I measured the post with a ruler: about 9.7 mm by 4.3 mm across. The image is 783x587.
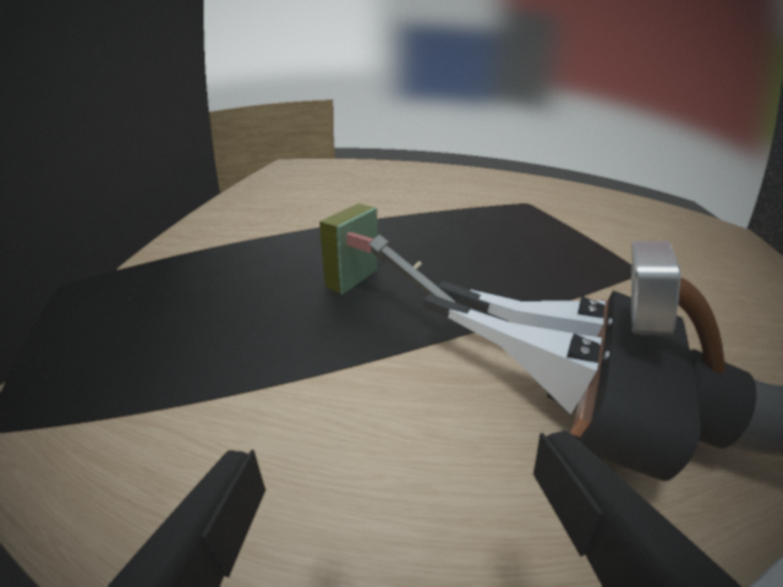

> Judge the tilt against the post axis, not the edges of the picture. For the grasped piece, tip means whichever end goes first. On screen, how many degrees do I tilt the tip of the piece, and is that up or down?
17.9°, down
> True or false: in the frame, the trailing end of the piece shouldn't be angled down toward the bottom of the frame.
True
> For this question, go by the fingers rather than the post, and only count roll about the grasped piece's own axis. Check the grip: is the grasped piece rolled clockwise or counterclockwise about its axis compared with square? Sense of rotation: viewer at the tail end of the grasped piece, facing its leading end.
counterclockwise
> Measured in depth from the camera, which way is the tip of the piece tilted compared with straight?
Away from the camera
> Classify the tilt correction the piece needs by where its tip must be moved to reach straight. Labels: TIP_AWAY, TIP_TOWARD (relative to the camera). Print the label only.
TIP_TOWARD
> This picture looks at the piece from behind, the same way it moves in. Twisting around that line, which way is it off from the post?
Counterclockwise.
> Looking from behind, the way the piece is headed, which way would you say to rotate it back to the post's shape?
Clockwise.
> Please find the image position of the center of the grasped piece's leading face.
[376, 244]
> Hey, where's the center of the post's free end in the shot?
[372, 246]
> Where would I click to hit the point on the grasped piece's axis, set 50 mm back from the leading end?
[423, 283]
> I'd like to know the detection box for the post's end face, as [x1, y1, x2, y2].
[370, 239, 373, 252]
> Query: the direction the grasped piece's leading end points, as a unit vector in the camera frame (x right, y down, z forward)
[-0.67, -0.60, 0.44]
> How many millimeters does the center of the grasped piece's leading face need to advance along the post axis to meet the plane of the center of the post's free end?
3.7 mm
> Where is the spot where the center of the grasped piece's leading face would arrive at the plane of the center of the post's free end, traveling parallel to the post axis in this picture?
[372, 243]
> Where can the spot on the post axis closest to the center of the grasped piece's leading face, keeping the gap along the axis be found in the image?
[376, 247]
